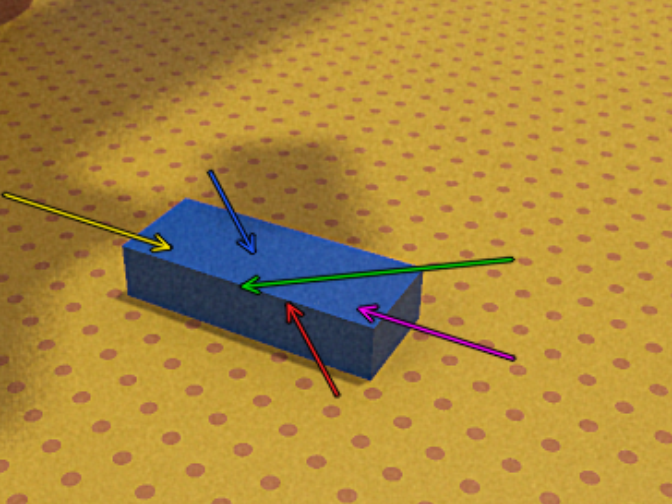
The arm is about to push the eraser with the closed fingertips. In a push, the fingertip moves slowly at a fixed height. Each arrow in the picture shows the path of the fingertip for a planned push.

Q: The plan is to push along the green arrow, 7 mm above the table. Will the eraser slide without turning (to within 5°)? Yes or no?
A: No
